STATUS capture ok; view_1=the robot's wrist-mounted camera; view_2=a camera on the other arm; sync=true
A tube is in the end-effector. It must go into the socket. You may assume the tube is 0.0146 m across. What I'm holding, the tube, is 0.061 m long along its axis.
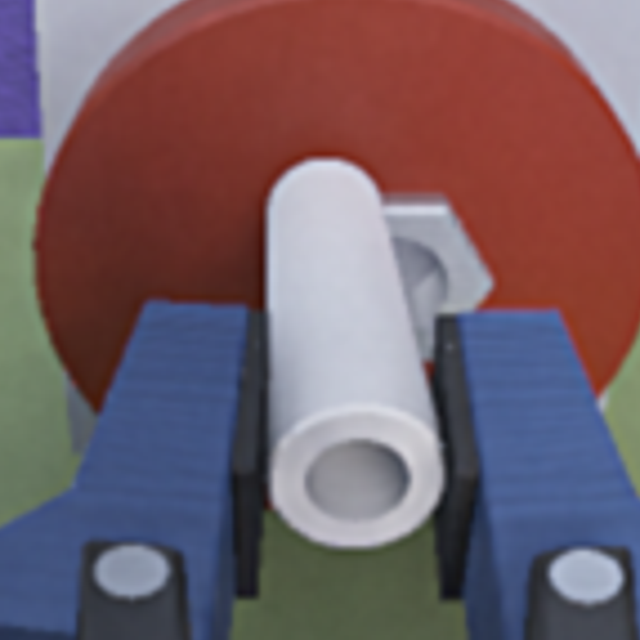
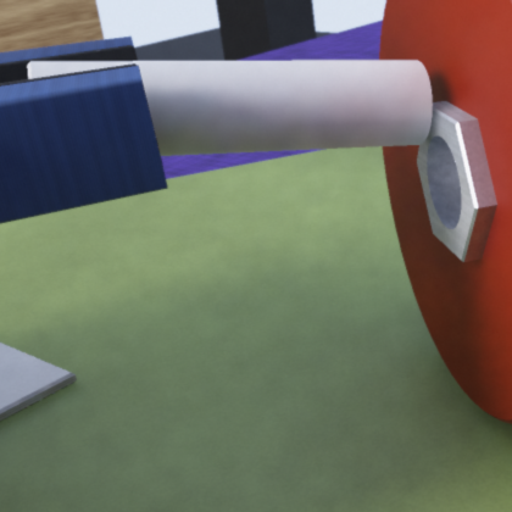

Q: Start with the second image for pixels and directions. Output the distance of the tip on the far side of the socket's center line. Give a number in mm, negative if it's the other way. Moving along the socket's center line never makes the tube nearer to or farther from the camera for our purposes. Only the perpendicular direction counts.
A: +4.8
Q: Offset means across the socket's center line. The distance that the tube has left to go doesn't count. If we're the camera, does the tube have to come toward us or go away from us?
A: toward us
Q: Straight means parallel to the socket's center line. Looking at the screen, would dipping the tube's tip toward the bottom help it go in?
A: No
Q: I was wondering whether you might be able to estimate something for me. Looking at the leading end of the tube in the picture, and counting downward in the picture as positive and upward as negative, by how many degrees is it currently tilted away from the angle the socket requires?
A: +6°
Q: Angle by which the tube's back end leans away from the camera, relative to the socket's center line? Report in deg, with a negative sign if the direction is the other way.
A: -3
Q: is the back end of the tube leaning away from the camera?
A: no
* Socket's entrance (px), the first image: [388, 288]
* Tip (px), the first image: [325, 212]
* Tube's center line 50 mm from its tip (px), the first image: [349, 412]
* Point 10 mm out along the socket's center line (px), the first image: [394, 328]
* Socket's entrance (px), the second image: [443, 182]
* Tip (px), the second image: [416, 103]
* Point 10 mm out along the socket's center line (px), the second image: [388, 192]
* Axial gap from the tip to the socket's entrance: 1.0 mm
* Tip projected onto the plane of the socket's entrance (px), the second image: [422, 102]
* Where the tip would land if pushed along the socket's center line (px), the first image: [325, 209]
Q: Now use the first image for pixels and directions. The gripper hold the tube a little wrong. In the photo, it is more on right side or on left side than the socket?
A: Left side
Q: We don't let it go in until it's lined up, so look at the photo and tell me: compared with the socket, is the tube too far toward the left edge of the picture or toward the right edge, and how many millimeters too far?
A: Toward the left edge, 7.5 mm
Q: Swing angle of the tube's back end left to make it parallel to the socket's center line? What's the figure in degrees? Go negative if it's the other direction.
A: +2
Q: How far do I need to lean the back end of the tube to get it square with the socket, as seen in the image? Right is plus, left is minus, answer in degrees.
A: -2°
